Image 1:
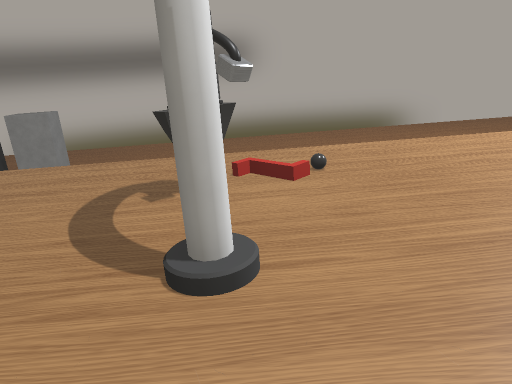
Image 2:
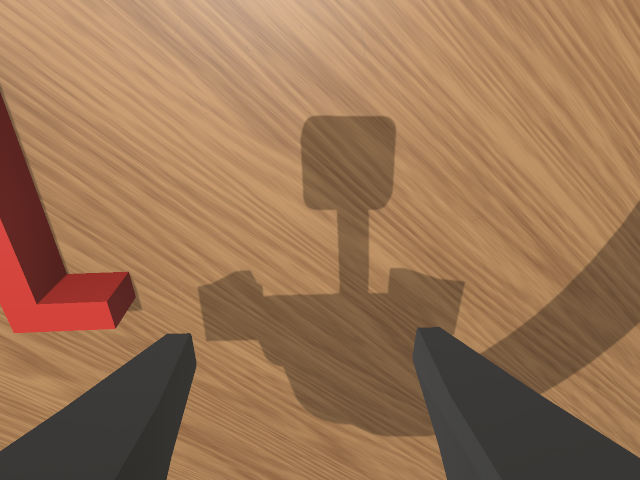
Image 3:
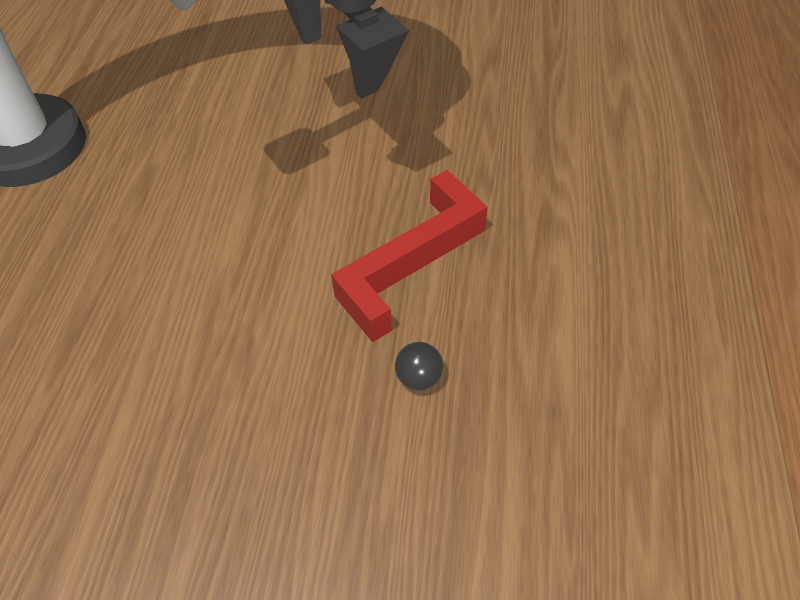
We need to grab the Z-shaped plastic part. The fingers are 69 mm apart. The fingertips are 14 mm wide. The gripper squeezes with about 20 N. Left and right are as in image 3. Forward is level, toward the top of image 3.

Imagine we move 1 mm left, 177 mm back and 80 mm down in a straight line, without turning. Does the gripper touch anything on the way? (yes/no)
yes
